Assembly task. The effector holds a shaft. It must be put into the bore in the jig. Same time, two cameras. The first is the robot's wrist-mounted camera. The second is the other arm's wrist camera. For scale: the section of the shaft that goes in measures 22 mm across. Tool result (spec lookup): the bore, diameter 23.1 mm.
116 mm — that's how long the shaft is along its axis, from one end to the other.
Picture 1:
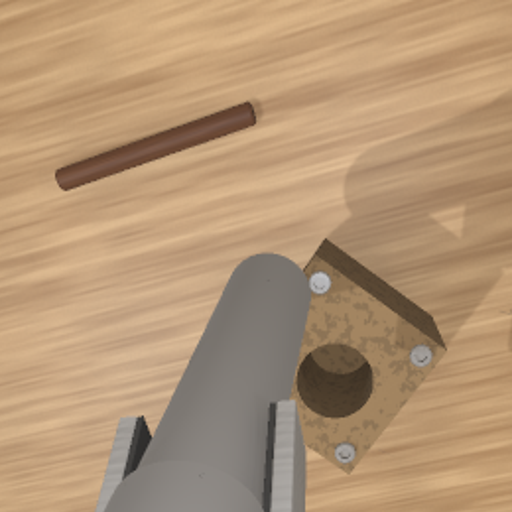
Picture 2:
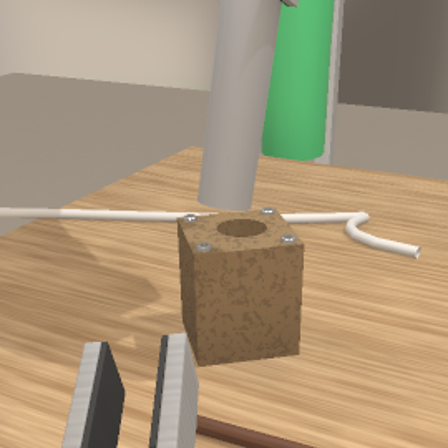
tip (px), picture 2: (224, 204)
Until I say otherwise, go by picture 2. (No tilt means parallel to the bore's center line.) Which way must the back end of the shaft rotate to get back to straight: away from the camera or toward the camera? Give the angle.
Toward the camera, 8°
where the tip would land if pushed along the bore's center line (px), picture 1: (278, 282)
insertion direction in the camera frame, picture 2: [0.02, 0.83, 0.55]
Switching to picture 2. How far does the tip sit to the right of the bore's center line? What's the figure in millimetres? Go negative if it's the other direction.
-7.4
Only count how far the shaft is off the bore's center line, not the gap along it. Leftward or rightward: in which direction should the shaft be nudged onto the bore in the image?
Rightward
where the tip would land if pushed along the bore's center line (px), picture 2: (225, 256)
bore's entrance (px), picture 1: (334, 381)
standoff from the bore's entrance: 22.3 mm
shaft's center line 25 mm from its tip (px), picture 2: (232, 139)
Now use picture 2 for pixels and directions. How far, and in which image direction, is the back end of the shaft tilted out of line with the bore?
9° to the right
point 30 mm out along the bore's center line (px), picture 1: (330, 411)
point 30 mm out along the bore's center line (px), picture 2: (241, 161)
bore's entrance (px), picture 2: (241, 227)
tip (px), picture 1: (269, 294)
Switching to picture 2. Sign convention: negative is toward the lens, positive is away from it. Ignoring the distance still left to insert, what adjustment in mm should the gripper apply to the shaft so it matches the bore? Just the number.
32.6
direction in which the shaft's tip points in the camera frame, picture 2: [-0.13, 0.89, 0.43]
